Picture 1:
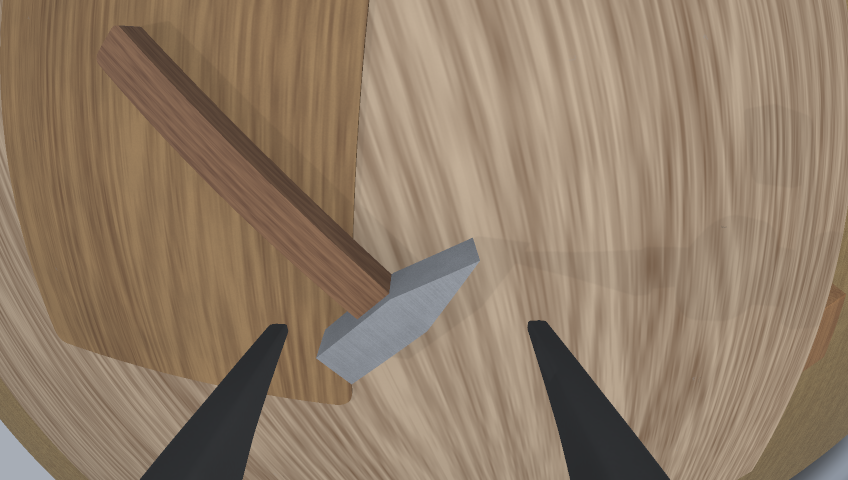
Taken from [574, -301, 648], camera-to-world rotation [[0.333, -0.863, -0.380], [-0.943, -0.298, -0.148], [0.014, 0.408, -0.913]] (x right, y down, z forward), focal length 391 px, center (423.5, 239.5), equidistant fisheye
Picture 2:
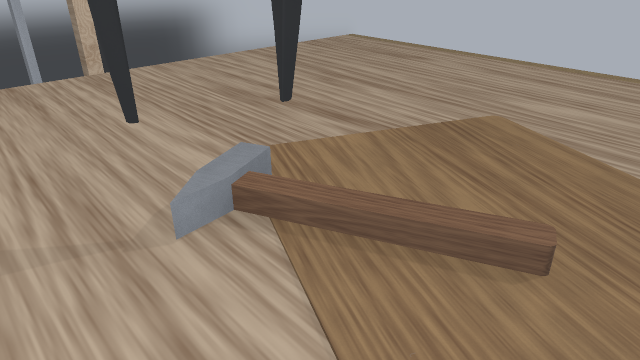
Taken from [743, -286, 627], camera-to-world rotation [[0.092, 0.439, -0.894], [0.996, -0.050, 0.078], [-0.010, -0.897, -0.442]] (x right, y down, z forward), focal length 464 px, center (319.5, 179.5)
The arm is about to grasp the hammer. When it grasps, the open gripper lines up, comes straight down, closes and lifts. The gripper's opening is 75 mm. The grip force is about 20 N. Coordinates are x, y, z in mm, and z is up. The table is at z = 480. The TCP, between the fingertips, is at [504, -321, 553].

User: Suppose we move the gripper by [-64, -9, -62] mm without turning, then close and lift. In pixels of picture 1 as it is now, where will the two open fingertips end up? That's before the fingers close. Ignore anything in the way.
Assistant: [318, 353] and [459, 353]

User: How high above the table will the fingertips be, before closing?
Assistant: 12 mm

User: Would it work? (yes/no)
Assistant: no

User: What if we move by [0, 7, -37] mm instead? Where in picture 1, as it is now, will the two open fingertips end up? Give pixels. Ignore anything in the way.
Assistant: [296, 266] and [488, 263]

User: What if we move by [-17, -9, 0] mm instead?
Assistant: [306, 372] and [527, 368]

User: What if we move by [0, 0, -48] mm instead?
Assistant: [319, 259] and [499, 256]

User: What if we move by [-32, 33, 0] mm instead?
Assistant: [194, 362] and [393, 373]

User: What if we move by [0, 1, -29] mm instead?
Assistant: [306, 281] and [506, 278]

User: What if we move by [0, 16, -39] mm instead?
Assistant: [277, 257] and [466, 254]

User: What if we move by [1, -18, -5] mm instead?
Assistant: [346, 332] and [571, 324]

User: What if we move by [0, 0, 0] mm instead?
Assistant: [287, 328] and [527, 325]
